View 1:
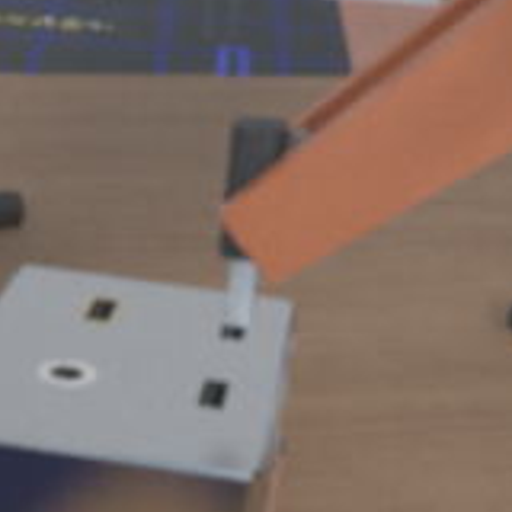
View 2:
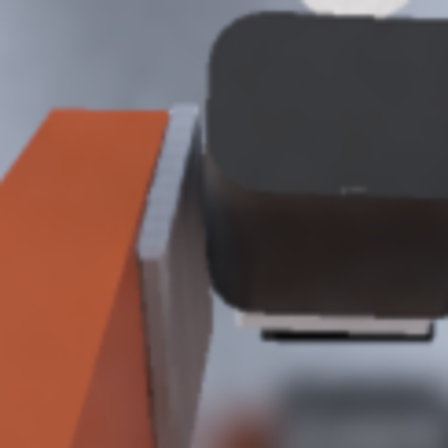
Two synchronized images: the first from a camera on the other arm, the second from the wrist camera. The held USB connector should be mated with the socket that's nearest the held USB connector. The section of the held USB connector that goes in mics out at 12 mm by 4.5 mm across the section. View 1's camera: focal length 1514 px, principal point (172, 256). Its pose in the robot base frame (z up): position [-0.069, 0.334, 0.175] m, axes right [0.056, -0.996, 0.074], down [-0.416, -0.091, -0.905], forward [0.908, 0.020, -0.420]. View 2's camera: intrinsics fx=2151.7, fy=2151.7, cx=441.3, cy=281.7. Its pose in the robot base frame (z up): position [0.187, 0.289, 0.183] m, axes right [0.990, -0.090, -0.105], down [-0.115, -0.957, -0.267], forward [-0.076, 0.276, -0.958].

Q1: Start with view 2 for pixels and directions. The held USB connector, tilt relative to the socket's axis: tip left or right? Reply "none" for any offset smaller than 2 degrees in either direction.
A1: Left
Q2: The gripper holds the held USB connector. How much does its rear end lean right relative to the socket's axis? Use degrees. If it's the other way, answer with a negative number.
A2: 6
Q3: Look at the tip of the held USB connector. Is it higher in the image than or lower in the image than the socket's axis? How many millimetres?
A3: Lower, 3 mm
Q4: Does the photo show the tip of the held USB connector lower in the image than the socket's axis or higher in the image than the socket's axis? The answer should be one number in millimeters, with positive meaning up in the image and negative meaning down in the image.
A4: -3
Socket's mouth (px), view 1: (213, 394)
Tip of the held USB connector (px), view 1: (240, 318)
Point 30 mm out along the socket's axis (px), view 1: (230, 237)
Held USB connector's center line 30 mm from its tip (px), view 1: (258, 150)
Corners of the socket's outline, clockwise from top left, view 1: (205, 378), (230, 382), (222, 409), (196, 406)
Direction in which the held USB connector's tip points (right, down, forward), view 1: [-0.10, 0.97, 0.23]
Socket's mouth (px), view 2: (347, 310)
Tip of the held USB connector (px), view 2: (333, 297)
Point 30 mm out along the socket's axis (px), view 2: (321, 176)
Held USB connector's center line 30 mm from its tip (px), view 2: (364, 138)
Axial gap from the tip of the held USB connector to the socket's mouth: 15 mm
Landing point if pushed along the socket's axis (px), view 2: (345, 354)
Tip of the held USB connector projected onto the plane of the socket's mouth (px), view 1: (231, 396)
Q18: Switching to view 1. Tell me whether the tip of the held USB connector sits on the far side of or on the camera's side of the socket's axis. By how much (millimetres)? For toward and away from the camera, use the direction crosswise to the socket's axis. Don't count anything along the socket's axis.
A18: 0 mm
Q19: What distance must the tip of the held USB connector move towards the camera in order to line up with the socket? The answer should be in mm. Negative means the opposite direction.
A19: 0
